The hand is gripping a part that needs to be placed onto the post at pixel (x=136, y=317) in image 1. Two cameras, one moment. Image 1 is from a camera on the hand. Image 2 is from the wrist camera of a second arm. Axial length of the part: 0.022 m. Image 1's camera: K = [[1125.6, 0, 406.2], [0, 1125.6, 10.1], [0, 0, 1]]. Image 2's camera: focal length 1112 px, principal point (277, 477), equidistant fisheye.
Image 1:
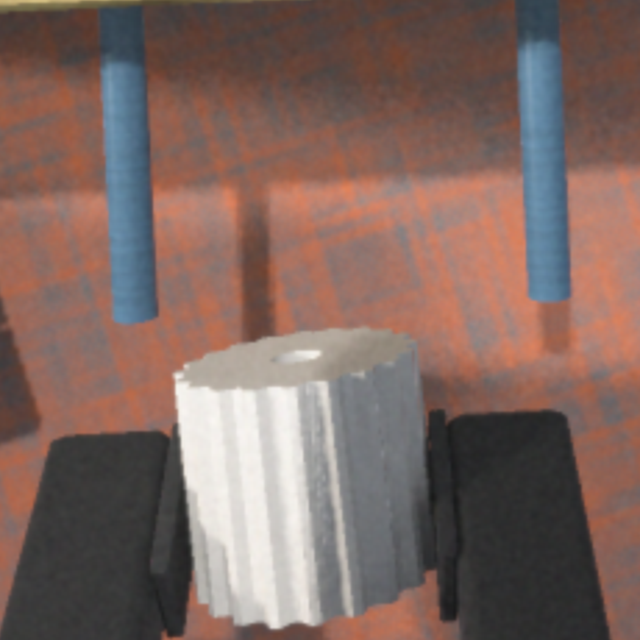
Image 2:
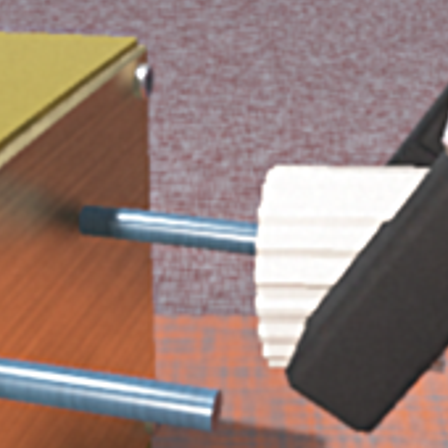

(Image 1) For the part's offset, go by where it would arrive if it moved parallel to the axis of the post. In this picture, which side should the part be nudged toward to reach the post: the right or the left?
It should be nudged toward the left.

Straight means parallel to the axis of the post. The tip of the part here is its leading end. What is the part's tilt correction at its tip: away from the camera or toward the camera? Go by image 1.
The tip needs 6° toward the camera.

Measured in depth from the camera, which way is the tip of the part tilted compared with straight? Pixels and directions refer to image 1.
Away from the camera

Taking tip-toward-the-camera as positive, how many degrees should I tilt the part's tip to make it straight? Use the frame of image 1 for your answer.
6 degrees

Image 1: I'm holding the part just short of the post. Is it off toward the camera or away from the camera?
It's off toward the camera.

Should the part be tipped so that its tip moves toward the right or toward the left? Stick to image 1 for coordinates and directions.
Its tip should move toward the right.
